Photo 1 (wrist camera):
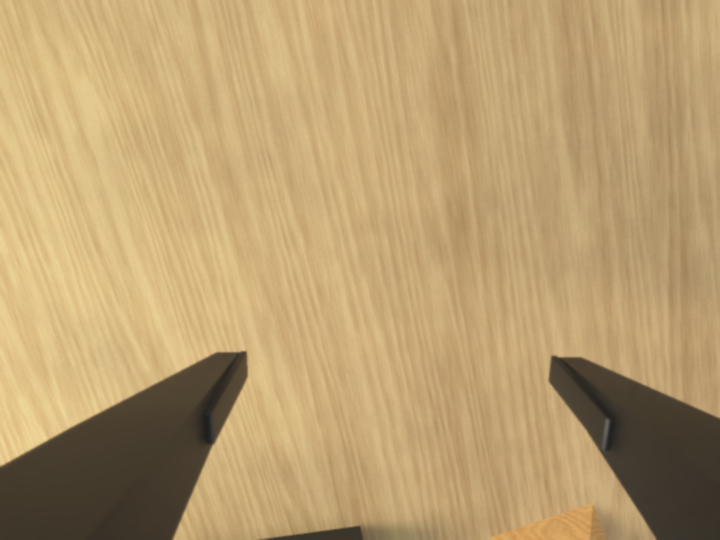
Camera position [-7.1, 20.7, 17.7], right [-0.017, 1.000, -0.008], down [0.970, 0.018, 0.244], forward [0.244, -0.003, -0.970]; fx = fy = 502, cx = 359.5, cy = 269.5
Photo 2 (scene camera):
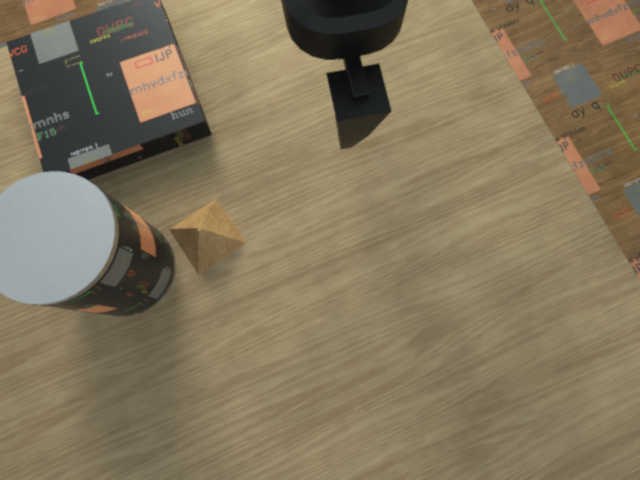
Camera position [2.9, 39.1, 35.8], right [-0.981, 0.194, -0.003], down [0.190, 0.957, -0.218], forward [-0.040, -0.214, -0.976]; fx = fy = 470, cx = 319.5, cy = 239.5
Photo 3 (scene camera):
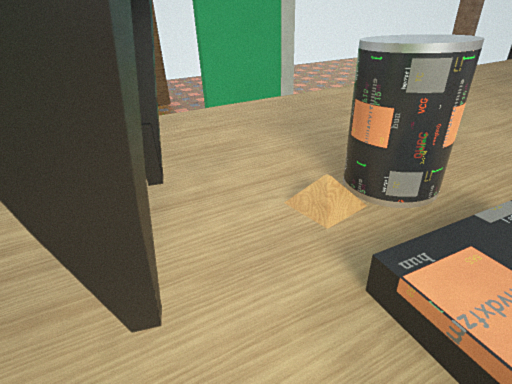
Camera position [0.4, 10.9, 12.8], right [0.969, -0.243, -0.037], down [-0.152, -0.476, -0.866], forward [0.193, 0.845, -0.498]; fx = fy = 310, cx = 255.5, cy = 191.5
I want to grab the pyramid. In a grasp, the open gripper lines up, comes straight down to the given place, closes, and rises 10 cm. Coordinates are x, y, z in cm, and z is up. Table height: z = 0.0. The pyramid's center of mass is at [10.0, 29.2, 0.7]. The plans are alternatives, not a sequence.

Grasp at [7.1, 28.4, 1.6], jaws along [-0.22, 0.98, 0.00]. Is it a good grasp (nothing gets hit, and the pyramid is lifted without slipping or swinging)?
No

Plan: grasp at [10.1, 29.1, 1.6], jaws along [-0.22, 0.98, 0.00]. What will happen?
It slips out of the fingers as they lift.
